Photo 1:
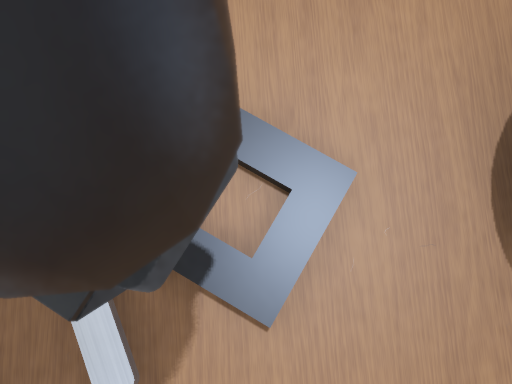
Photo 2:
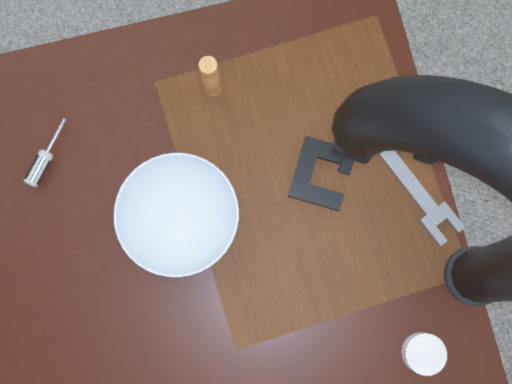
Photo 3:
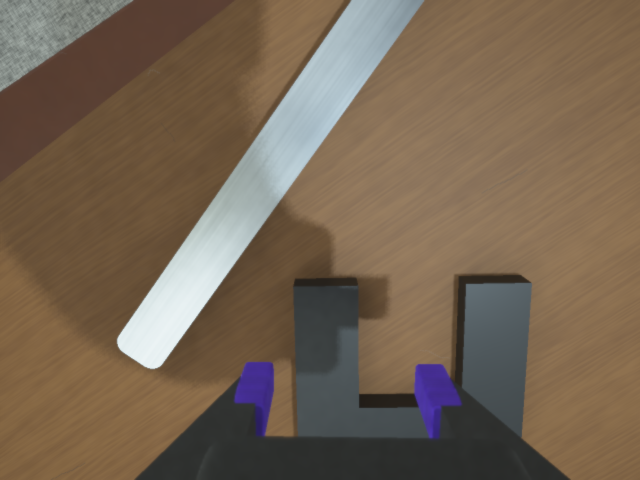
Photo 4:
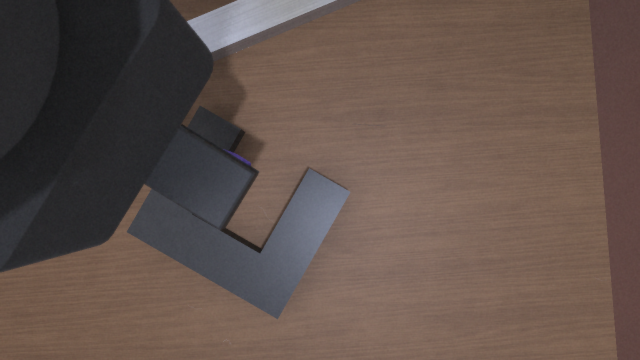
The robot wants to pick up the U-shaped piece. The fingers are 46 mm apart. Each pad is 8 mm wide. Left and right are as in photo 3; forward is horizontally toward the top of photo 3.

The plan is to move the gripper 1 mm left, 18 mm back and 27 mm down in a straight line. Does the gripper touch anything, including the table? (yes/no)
no
